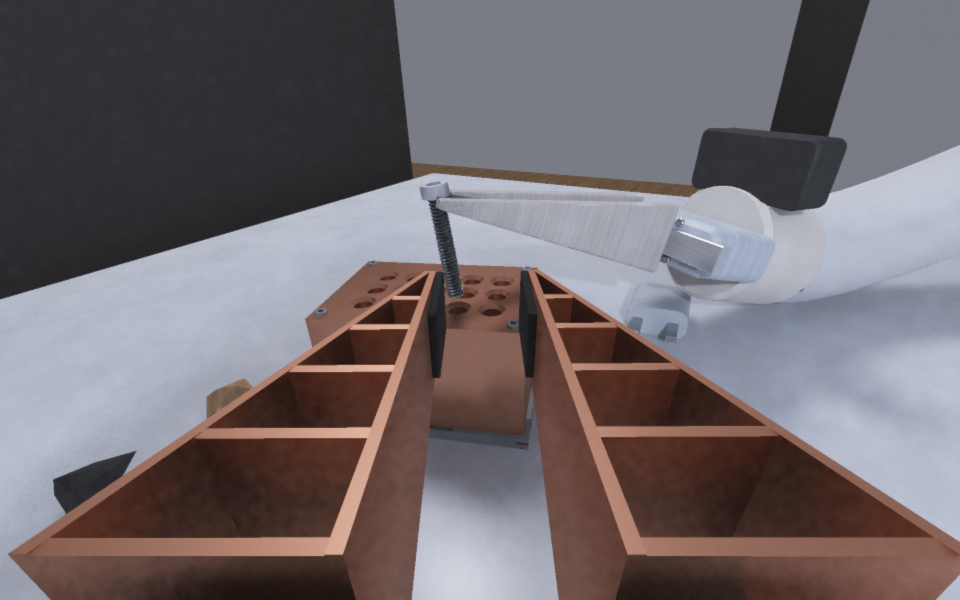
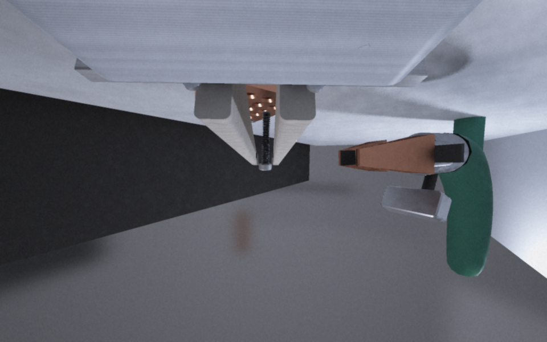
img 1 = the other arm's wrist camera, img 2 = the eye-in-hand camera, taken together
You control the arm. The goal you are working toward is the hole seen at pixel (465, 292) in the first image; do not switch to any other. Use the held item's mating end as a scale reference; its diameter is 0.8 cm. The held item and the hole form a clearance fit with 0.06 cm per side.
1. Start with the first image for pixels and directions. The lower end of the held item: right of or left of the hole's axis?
Left
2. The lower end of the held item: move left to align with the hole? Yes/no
No
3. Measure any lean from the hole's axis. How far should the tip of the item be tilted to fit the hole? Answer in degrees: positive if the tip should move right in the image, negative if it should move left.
-7°
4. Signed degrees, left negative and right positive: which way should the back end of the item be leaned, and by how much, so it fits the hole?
+7°
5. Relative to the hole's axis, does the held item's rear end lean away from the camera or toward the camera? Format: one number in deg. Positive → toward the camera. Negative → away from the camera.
1
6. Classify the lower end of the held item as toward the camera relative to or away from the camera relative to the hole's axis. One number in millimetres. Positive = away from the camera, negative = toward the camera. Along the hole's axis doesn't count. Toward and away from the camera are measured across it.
-10.0
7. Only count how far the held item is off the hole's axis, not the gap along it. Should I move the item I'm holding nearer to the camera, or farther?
I should move it farther.
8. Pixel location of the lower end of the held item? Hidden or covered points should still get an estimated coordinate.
(456, 295)
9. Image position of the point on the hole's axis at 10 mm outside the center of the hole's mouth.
(464, 274)
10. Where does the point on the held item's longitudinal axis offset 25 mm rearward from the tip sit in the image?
(446, 247)
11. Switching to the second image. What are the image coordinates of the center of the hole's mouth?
(257, 104)
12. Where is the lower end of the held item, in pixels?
(266, 111)
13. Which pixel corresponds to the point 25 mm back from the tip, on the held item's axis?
(265, 139)
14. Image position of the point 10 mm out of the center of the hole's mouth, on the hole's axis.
(257, 116)
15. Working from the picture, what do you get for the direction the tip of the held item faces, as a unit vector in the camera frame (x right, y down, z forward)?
[0.03, -0.98, -0.19]
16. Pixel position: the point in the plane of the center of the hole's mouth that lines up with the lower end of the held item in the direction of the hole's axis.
(266, 107)
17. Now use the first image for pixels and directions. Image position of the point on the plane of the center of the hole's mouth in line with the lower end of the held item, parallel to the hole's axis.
(456, 302)
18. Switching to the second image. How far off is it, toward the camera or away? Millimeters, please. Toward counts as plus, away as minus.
-7.3 mm
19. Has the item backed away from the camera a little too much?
Yes
